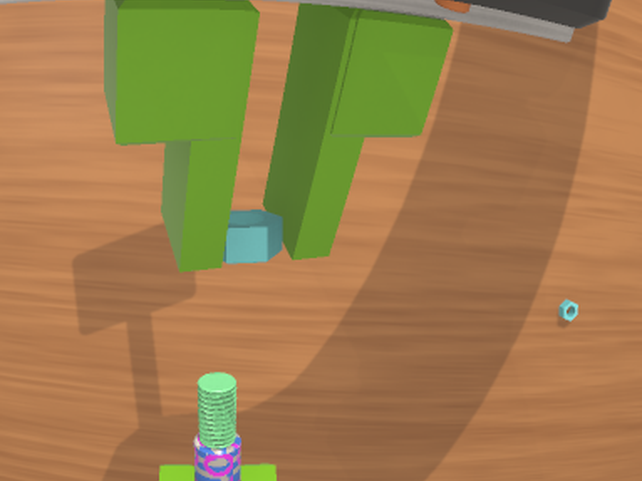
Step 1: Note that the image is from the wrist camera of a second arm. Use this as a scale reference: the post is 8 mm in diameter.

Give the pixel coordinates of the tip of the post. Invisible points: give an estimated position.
(217, 381)

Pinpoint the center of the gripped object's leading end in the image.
(244, 252)

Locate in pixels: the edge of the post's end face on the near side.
(216, 391)

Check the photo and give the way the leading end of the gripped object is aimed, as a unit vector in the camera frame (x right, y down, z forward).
[0.05, 0.95, 0.30]

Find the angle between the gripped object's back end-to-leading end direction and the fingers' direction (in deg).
24°

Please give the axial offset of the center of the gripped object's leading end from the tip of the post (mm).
25 mm

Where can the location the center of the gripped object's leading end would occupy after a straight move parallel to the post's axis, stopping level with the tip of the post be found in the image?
(243, 366)

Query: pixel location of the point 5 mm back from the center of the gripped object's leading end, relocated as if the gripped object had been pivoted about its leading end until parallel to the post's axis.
(244, 227)

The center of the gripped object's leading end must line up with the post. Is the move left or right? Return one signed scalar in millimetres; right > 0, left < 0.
-5

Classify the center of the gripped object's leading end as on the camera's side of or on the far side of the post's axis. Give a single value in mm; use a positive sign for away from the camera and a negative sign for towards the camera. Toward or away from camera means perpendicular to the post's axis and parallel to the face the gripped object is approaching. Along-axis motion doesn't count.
+6

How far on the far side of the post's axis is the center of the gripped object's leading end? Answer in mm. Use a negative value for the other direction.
+6

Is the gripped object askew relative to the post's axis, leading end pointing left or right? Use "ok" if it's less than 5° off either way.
ok
